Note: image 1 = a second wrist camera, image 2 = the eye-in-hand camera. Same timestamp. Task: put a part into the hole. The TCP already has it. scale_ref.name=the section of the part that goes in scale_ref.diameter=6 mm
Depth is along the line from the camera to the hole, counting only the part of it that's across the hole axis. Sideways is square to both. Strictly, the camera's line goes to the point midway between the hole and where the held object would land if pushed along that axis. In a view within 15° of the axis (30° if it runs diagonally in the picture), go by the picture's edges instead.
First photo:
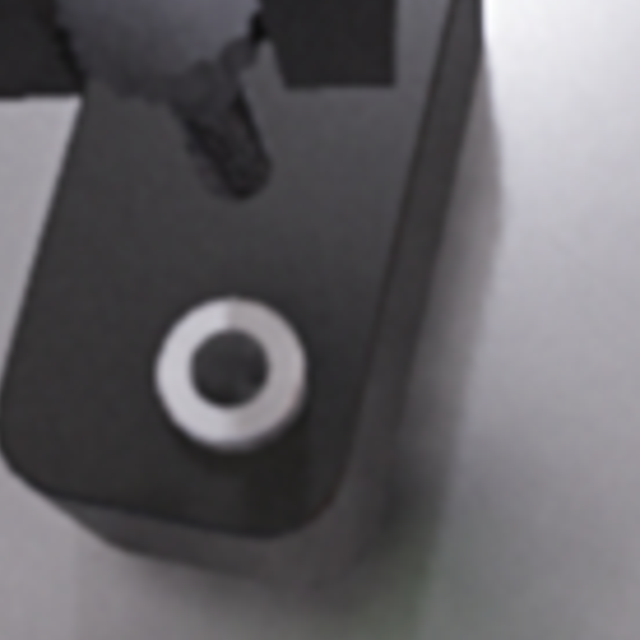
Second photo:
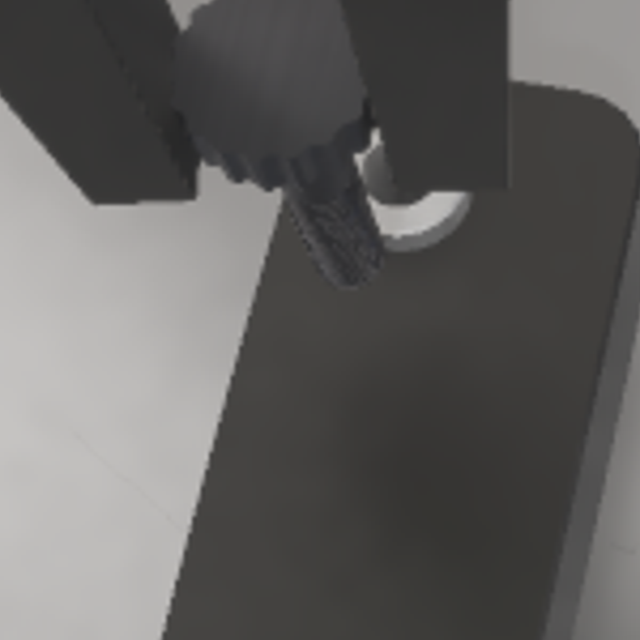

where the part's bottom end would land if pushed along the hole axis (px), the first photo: [257, 218]
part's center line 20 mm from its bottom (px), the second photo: [307, 147]
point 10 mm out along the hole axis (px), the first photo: [208, 335]
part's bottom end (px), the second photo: [350, 257]
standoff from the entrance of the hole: 12 mm
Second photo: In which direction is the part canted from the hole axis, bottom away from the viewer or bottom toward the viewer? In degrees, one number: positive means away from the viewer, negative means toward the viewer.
1
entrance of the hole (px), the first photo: [228, 368]
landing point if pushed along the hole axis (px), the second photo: [370, 310]
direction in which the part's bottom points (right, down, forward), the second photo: [0.01, 0.28, 0.96]
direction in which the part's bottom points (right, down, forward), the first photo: [0.01, 0.28, 0.96]
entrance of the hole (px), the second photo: [400, 171]
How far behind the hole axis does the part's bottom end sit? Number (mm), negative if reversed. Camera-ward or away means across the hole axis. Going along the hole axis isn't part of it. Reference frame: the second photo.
-12
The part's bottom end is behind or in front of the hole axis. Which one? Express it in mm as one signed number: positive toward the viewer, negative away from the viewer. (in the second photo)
12
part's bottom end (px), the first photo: [237, 169]
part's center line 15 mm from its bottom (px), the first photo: [205, 91]
